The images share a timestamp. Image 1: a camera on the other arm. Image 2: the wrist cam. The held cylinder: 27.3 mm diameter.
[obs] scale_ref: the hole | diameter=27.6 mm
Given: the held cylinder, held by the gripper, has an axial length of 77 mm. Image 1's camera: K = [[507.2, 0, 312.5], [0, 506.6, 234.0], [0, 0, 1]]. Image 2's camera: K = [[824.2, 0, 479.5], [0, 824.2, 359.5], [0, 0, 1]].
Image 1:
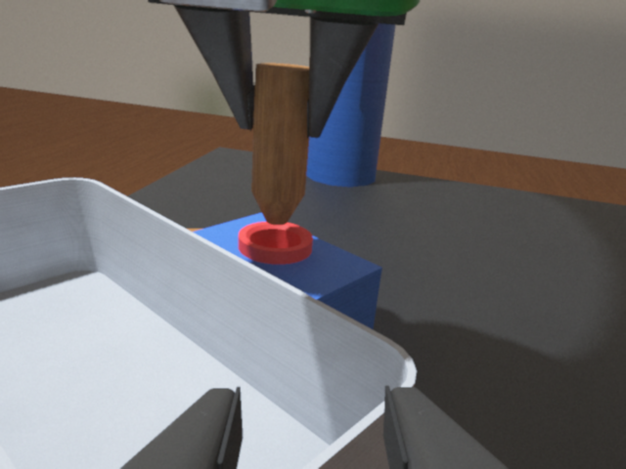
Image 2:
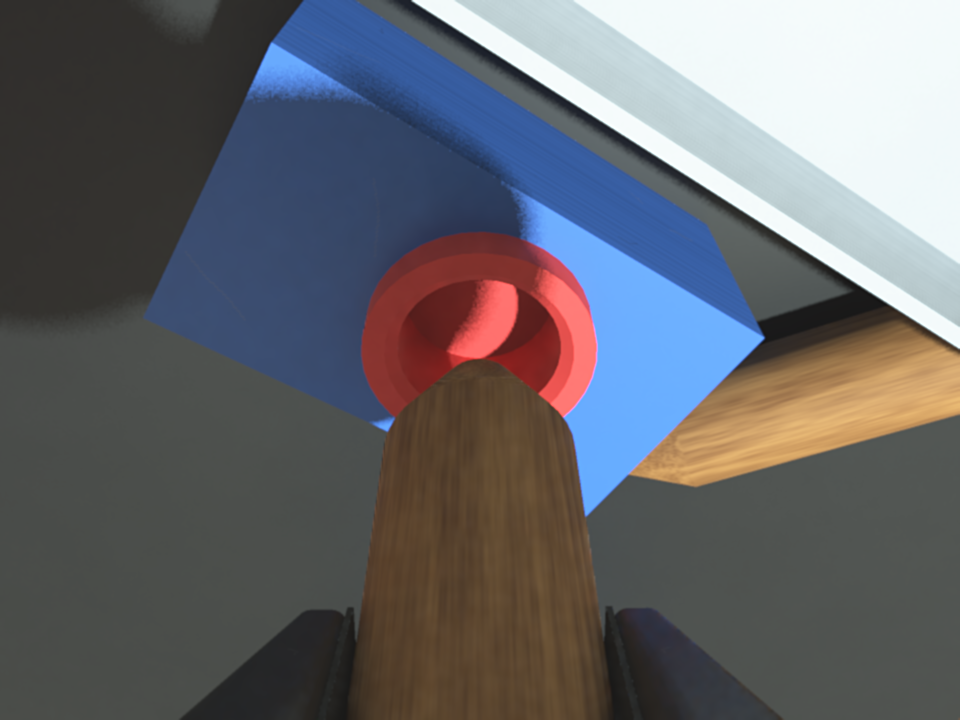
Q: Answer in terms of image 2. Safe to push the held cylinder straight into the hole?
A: Yes. It's lined up and straight, so push it straight in.
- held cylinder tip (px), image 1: (276, 221)
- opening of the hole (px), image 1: (275, 235)
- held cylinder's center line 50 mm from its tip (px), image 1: (282, 125)
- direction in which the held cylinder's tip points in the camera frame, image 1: [-0.08, 0.91, 0.40]
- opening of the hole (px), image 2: (479, 357)
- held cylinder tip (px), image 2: (479, 387)
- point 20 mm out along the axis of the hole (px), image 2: (479, 436)
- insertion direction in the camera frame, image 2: [0.00, -0.58, 0.82]
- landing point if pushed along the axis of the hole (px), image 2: (479, 357)
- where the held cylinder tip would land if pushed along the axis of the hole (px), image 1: (275, 235)
